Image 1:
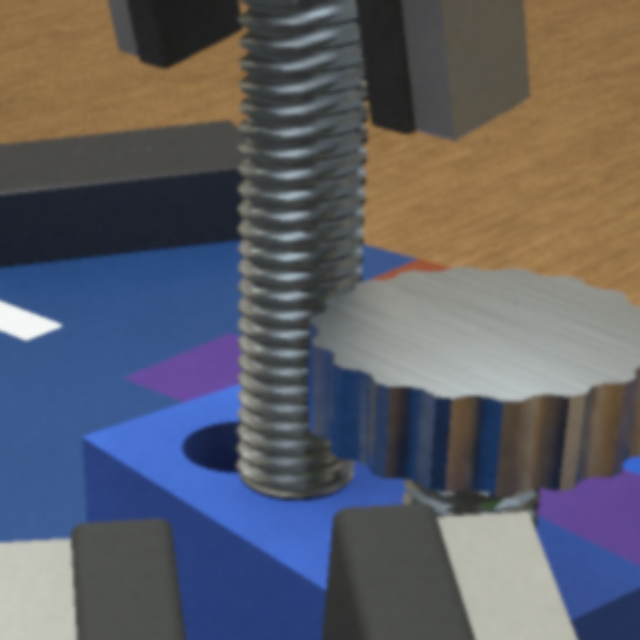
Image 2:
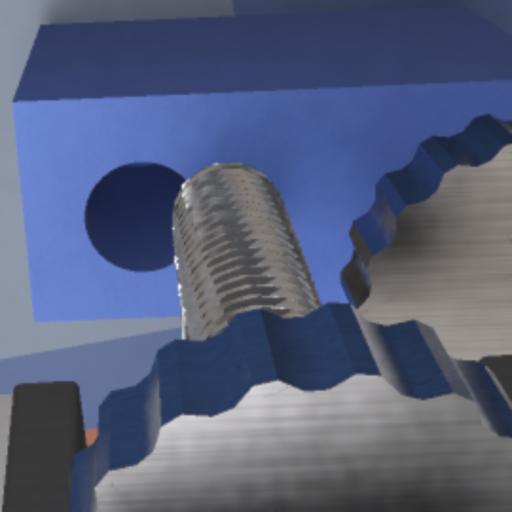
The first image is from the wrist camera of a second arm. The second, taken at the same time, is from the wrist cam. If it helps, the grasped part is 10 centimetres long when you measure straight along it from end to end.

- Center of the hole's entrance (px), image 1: (240, 446)
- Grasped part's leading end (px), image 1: (295, 476)
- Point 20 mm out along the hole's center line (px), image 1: (240, 341)
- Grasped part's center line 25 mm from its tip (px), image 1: (298, 339)
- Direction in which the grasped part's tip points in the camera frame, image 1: [0.06, 0.87, 0.49]
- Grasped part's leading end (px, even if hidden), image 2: (227, 214)
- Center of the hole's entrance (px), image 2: (142, 218)
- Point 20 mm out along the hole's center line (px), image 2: (144, 263)
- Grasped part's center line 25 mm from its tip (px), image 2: (240, 271)
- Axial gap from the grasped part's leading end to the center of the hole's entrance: 0.2 mm
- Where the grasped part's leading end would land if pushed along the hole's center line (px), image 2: (227, 214)
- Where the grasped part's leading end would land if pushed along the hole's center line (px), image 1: (295, 477)
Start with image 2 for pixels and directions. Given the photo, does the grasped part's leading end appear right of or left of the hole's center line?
Right
